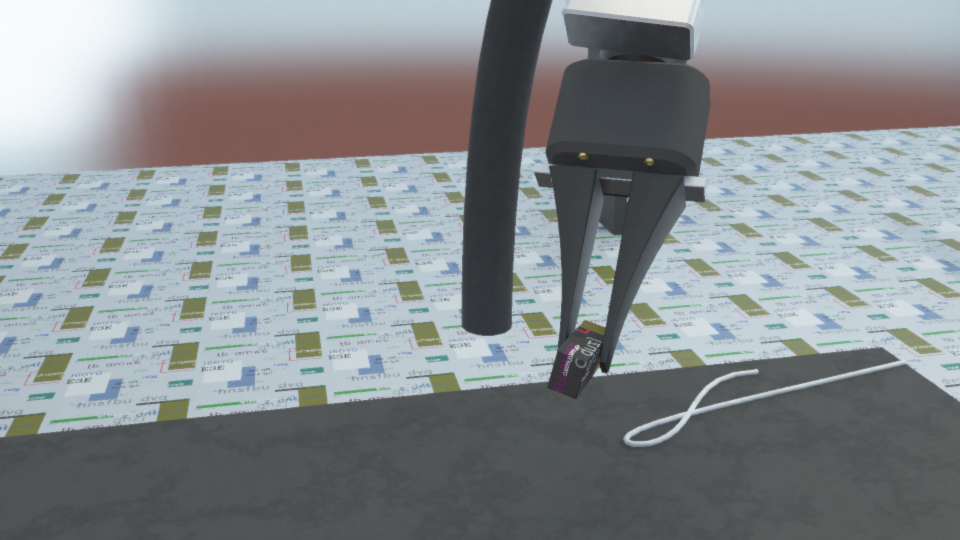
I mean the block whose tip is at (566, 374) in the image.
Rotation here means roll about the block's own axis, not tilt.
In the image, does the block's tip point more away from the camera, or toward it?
Toward
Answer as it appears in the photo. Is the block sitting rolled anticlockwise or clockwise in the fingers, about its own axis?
Clockwise
